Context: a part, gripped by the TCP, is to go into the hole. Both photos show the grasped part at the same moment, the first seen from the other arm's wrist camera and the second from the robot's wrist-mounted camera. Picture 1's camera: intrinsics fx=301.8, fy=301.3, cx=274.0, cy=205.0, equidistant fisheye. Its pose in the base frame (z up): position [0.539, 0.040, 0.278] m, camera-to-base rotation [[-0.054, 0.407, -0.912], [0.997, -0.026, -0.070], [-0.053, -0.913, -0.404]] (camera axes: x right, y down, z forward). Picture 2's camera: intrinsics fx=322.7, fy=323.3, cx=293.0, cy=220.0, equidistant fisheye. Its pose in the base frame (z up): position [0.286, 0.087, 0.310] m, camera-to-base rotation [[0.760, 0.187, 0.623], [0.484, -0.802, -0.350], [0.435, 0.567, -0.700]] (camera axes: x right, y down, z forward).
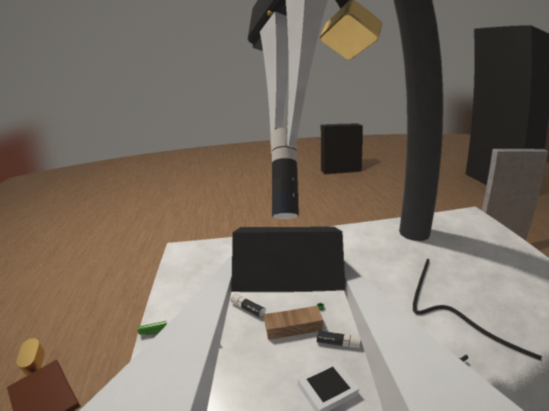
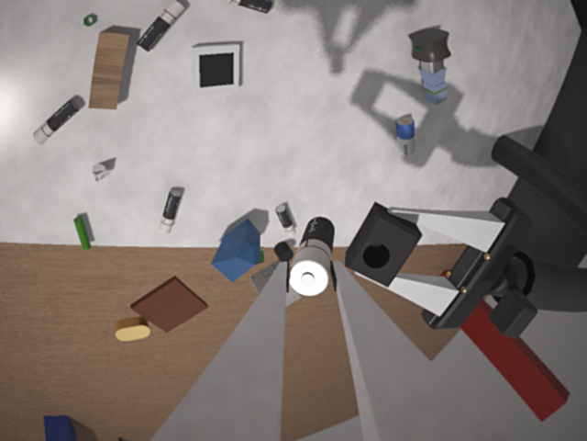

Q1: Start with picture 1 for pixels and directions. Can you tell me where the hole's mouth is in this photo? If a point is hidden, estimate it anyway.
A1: [276, 235]

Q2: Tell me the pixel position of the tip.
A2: [285, 216]

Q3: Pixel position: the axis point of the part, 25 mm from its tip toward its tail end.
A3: [284, 172]

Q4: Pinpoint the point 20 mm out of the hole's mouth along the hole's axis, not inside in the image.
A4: [276, 187]

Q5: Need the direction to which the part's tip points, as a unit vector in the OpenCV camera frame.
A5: [0.01, 0.96, -0.28]

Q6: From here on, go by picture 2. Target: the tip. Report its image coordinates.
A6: [320, 230]

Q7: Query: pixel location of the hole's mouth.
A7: [376, 256]

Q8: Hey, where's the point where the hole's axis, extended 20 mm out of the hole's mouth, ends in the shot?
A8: [379, 272]

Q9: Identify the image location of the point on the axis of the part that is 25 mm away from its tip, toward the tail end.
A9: [315, 250]

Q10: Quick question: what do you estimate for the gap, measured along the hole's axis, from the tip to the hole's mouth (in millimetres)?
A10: 17.1

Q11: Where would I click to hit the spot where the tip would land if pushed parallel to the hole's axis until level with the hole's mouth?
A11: [323, 219]

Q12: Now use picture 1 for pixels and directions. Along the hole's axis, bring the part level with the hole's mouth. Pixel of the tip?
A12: [285, 248]

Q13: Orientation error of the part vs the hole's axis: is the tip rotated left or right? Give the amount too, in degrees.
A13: 0°

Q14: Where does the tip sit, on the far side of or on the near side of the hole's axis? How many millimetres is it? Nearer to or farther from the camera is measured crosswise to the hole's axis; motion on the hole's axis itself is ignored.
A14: 36.4 mm to the far side
